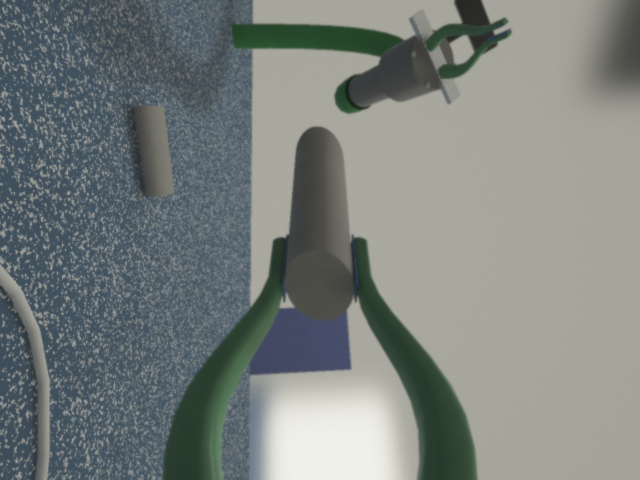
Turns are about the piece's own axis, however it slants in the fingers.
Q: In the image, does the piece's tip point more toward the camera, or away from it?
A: Away
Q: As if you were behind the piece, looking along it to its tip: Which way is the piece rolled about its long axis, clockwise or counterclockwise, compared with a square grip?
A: Counterclockwise
